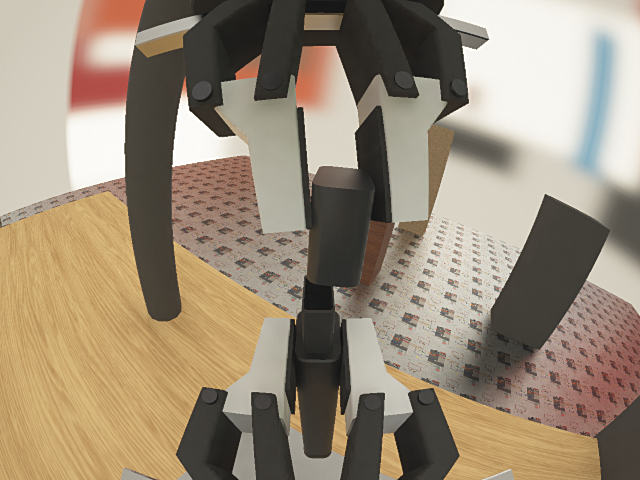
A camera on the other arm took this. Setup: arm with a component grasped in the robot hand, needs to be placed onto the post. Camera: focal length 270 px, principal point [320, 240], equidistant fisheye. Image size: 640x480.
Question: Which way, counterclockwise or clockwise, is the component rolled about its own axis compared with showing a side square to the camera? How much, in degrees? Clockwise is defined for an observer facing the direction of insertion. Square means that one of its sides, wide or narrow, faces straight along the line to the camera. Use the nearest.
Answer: Counterclockwise, 1°
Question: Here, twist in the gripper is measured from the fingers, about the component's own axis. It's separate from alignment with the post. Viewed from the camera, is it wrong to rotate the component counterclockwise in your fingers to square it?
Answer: No
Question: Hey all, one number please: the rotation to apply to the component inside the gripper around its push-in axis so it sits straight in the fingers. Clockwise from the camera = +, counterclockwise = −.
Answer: -11°
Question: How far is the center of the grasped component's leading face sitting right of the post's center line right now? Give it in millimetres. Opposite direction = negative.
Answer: 4.4
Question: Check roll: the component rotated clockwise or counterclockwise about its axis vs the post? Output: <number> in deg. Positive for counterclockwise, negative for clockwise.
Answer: -5
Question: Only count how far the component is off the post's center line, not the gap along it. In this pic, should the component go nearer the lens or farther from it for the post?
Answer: Farther
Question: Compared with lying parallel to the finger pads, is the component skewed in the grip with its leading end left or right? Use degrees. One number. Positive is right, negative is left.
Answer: -7
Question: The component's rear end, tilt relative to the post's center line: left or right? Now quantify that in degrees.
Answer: Right, 4°
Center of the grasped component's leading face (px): [334, 262]
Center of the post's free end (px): [318, 291]
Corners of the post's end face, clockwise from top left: [304, 274], [332, 274], [335, 312], [301, 312]
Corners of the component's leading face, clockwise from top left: [314, 241], [357, 245], [360, 289], [304, 284]
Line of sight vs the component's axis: 59°
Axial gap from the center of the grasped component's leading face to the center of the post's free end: 11.6 mm
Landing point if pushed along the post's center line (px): [333, 295]
